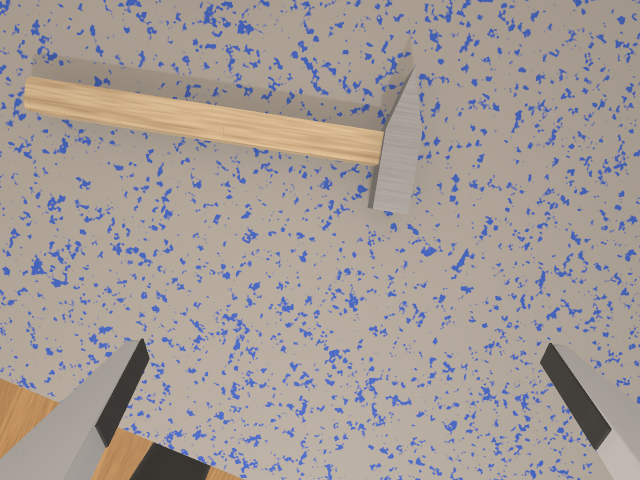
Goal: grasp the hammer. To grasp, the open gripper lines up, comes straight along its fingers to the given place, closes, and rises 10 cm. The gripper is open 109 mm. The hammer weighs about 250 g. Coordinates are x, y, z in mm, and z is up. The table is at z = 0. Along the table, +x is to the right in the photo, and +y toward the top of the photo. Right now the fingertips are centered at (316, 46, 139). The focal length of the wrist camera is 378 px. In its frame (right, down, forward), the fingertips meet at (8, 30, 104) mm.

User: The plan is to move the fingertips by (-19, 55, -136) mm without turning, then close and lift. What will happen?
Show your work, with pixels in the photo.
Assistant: Open fingertips: (208, 171) and (386, 175)
Their height above the table: 3 mm
Way in: a finger hits the hammer at (391, 195).
Answer: A finger hits the hammer on the way in.

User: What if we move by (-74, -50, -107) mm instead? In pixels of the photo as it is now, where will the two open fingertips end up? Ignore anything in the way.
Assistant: (102, 357) and (295, 358)

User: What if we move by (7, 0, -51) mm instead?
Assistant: (219, 297) and (485, 300)

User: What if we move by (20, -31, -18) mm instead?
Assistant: (238, 417) and (565, 420)

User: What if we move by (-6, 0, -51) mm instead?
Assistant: (188, 297) and (455, 301)

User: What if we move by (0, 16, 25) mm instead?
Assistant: (88, 323) and (622, 329)
